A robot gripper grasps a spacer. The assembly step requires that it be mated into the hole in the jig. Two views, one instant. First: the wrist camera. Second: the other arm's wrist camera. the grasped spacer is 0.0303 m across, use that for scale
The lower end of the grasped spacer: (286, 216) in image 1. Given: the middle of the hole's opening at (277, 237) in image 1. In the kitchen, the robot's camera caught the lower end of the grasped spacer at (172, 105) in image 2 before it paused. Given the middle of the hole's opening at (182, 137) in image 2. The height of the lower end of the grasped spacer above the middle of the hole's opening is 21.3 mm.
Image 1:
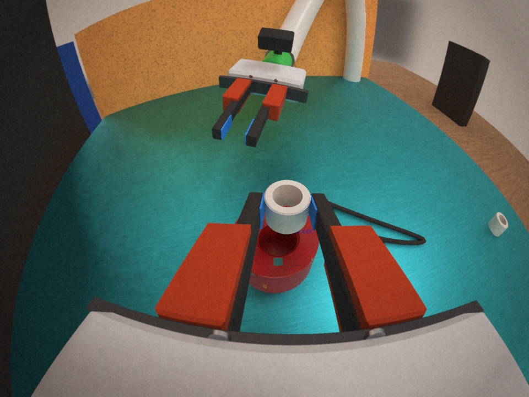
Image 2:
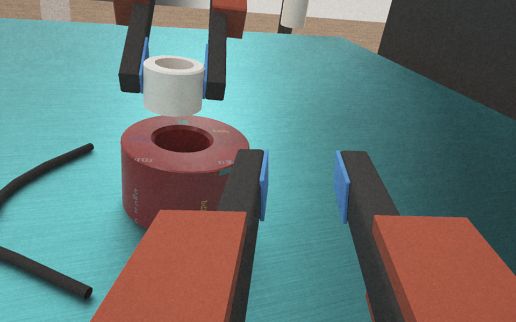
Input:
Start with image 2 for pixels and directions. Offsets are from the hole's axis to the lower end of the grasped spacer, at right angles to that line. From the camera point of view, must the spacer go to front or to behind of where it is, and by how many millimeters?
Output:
To behind, 4.7 mm
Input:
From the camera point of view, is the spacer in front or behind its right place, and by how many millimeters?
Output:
In front, 4.7 mm
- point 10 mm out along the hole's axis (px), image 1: (277, 230)
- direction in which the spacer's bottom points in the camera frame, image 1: [0.04, 0.66, 0.75]
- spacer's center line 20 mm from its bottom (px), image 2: (174, 68)
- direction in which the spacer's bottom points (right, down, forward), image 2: [-0.13, 0.87, 0.47]
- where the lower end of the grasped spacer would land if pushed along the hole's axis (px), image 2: (171, 141)
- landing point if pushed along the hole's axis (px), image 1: (285, 231)
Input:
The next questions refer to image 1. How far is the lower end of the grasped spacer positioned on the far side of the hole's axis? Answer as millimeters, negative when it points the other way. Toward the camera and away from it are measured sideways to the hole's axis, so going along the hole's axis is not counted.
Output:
5.1
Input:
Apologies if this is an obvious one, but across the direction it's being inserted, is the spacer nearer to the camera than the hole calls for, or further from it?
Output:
further
